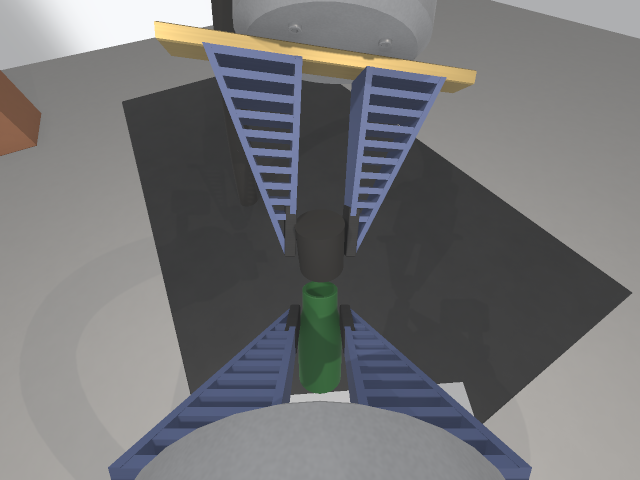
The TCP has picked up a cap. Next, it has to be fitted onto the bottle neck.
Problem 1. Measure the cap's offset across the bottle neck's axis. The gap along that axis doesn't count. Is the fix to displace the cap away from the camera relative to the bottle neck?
No
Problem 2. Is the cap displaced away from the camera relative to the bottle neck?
Yes
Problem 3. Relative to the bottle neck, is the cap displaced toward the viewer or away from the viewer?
Away from the viewer
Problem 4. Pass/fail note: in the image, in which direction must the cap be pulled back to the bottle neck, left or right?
Left
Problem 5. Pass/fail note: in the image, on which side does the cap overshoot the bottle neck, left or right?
Right
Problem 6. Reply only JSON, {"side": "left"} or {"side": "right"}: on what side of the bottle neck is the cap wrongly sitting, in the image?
{"side": "right"}
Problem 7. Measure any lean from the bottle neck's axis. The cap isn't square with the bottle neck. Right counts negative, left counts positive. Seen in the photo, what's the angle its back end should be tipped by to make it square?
-2°
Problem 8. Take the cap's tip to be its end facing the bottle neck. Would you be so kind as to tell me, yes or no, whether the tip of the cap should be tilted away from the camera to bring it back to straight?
No
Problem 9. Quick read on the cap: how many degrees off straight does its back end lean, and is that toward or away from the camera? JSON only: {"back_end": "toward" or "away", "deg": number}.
{"back_end": "toward", "deg": 21}
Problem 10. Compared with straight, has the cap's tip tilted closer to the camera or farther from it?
Farther from the camera.
